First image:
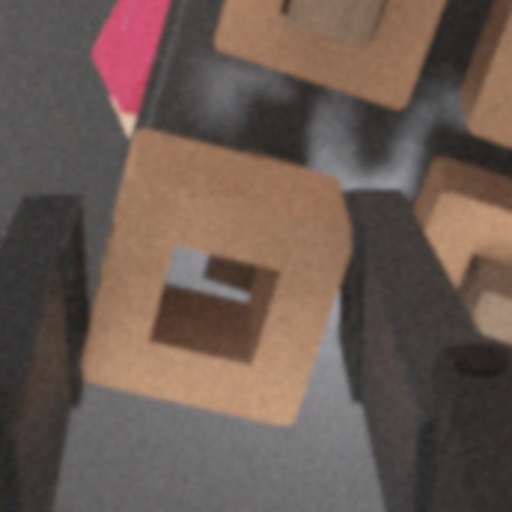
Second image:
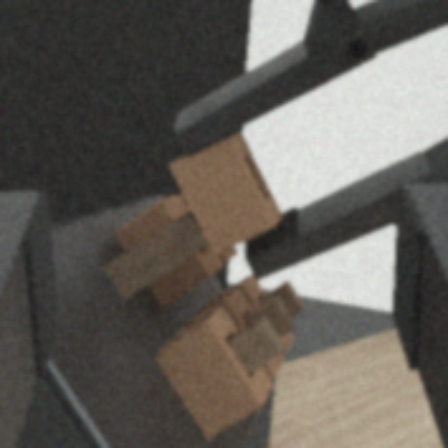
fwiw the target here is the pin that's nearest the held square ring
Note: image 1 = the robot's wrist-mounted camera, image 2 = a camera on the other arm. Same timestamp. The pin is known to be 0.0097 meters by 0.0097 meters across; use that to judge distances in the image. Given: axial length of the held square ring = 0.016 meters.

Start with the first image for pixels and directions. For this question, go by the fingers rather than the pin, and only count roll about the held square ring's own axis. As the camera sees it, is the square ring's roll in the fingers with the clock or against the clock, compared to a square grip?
with the clock

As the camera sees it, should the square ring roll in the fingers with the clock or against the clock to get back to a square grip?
against the clock

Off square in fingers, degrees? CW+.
+16°

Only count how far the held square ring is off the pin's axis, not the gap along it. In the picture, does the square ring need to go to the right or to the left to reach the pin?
It needs to go to the right.

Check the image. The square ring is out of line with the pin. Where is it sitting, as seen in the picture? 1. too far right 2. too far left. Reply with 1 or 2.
2

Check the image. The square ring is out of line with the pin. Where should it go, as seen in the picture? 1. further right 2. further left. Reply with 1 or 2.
1

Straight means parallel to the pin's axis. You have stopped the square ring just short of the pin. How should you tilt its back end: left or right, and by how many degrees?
Left, 7°

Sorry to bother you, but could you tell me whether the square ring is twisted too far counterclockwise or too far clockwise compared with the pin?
Counterclockwise

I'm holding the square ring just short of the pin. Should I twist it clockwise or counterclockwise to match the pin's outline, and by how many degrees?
Clockwise, 2 degrees.
